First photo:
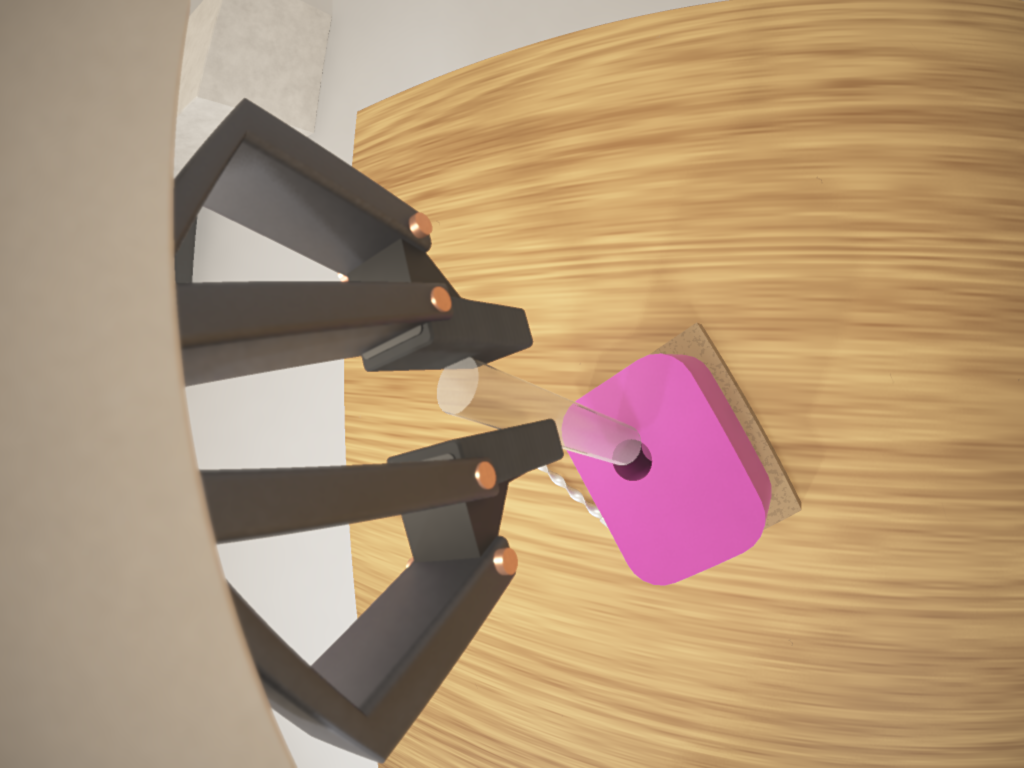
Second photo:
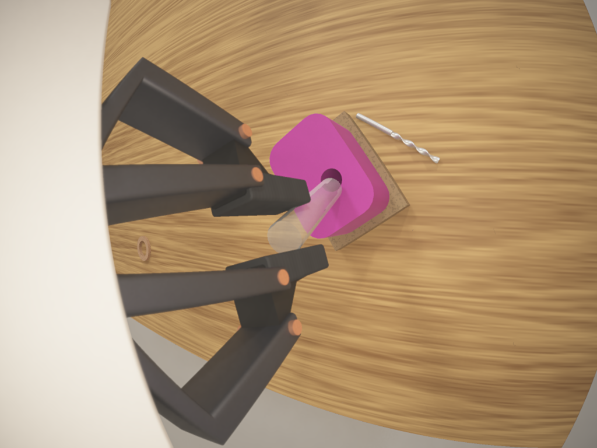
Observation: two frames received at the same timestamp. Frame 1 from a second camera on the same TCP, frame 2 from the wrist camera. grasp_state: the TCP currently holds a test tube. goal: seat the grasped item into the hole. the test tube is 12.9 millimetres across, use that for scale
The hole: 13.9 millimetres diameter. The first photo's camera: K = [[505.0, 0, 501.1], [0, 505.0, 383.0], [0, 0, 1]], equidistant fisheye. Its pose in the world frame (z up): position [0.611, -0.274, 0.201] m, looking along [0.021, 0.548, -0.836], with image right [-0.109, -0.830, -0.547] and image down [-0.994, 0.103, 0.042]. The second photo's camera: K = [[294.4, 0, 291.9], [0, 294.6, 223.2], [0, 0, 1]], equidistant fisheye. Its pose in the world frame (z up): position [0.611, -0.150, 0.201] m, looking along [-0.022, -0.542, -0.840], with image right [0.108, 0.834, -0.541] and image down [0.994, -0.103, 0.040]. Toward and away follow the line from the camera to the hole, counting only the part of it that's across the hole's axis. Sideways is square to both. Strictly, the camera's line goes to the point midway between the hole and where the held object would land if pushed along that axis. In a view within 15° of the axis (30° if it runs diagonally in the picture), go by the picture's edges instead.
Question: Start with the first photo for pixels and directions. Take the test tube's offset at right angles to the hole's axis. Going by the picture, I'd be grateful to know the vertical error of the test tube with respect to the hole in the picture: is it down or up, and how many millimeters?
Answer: Up, 5.4 mm
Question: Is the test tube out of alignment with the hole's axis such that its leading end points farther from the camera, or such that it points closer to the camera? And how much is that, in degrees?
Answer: closer, 1°
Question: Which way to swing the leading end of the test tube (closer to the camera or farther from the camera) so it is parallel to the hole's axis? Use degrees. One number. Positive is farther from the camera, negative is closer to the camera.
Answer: 1
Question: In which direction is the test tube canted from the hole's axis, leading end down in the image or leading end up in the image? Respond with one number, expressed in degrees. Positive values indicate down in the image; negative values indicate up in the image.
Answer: 21
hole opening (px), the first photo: (631, 460)
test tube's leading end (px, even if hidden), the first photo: (624, 445)
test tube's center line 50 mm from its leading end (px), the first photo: (523, 409)
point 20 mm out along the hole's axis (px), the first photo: (609, 472)
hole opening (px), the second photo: (331, 180)
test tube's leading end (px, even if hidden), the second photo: (331, 188)
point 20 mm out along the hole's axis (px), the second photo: (314, 176)
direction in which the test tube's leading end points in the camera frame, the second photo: [0.34, -0.35, 0.87]
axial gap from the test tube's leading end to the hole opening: 3.4 mm
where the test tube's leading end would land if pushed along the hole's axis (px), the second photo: (333, 189)
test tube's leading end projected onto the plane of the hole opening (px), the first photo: (628, 443)
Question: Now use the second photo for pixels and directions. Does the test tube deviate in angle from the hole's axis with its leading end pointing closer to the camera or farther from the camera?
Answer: farther
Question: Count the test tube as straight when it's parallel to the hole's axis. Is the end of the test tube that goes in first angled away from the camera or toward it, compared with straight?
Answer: away
